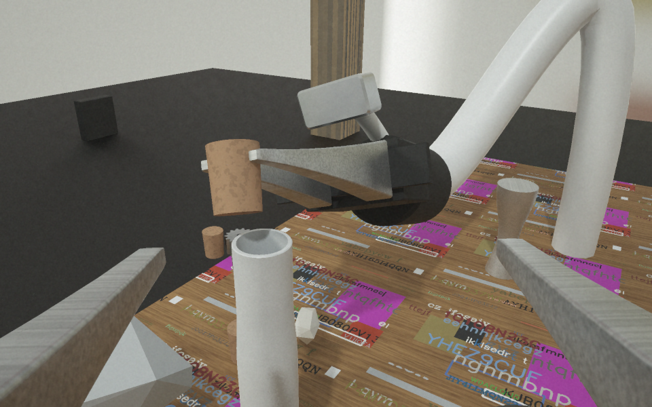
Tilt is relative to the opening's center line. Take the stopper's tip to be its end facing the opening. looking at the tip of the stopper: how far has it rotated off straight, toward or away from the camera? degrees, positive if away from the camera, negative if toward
-28.3°
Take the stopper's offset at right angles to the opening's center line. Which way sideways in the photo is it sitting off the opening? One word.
left
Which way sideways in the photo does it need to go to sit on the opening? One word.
right
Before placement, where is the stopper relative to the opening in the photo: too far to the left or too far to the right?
It's too far to the left.
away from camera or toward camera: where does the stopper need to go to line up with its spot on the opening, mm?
toward camera, 3.8 mm
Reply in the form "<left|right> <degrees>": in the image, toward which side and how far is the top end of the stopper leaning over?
left 1.6
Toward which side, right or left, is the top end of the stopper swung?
left
